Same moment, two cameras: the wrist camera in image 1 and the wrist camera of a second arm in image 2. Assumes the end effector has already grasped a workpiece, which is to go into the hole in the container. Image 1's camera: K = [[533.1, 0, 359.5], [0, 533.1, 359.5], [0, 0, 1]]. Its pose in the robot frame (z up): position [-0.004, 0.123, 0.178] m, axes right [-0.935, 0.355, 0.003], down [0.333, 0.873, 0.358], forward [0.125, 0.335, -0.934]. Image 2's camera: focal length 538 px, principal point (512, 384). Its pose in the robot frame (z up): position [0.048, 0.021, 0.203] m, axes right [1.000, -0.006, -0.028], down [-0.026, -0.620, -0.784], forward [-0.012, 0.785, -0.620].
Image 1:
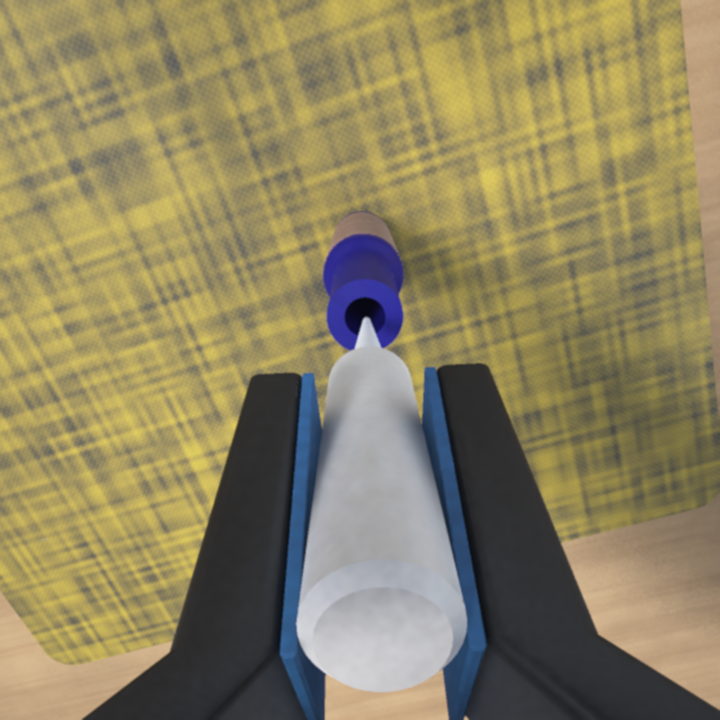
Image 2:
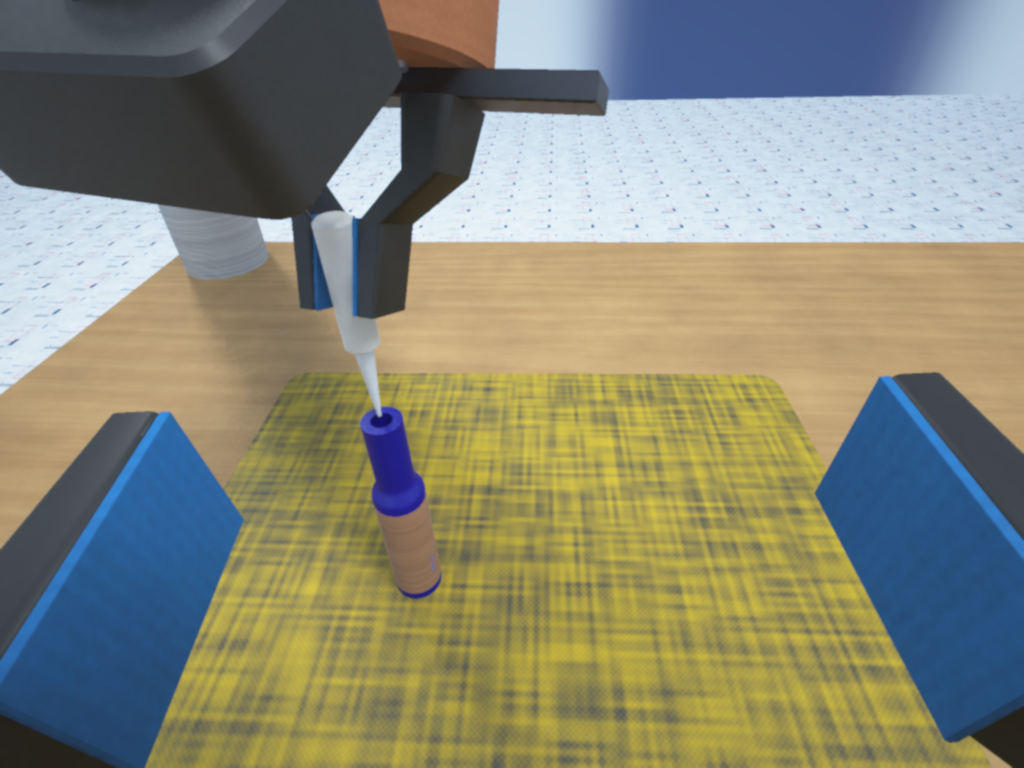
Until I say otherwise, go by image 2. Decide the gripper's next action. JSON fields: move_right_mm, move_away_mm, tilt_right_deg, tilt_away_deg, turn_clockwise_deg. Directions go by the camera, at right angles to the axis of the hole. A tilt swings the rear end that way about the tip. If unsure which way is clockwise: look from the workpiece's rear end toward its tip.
{"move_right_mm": 0.2, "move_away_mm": -0.2, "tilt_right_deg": 0, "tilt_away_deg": 0, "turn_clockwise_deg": 0}
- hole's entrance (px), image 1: (364, 317)
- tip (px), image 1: (366, 320)
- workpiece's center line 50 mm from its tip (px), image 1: (375, 497)
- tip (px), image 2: (379, 415)
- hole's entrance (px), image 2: (381, 420)
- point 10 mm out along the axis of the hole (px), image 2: (375, 395)
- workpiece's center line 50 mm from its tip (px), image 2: (344, 269)
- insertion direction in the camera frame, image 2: [0.03, 0.78, 0.62]
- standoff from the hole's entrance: 2.0 mm
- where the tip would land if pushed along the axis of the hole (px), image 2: (380, 420)
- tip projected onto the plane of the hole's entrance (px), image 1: (366, 317)
